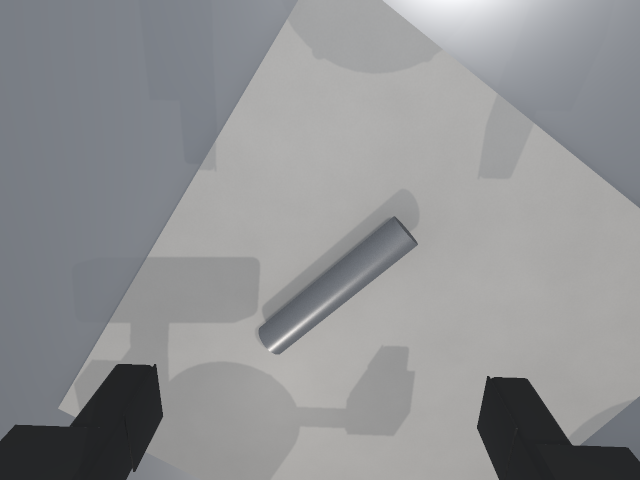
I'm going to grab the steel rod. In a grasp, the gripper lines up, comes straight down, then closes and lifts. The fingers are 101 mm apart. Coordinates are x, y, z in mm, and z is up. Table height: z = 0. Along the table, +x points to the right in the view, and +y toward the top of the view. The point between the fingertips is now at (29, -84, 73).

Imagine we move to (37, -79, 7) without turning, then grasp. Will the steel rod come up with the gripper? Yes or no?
Yes
